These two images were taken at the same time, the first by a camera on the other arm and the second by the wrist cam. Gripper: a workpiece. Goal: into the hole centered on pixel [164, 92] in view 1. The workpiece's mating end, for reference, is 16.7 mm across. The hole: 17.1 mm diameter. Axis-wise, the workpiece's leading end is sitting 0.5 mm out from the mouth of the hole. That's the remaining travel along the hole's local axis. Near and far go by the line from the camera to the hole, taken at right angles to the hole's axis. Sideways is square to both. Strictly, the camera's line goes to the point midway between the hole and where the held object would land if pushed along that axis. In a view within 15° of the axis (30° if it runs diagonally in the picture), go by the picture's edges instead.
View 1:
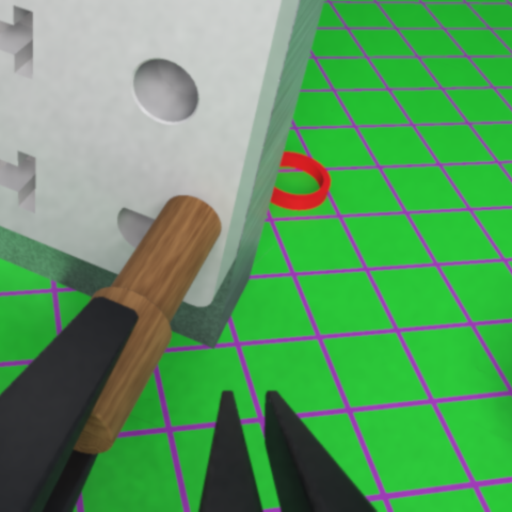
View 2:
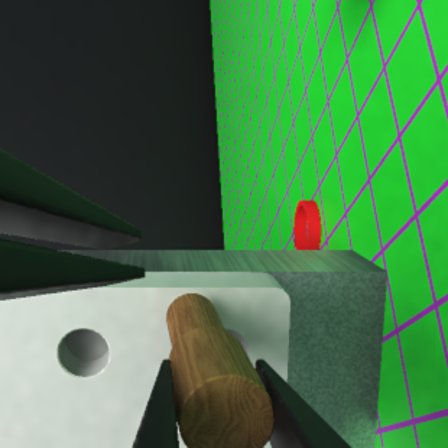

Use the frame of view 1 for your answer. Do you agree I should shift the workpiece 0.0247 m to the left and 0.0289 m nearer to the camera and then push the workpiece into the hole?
No. Swing the workpiece's back end 2.4° nearer to the camera, pivoting on its tip. Then make that move, and guide it straight in.
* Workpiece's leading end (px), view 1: (192, 219)
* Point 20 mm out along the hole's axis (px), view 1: (128, 135)
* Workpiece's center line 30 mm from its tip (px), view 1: (144, 297)
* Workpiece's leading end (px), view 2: (191, 317)
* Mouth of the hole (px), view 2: (83, 353)
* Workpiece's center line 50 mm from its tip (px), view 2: (214, 384)
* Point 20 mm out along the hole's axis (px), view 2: (76, 379)
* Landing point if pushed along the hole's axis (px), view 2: (191, 316)
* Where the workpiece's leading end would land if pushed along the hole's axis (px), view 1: (193, 218)
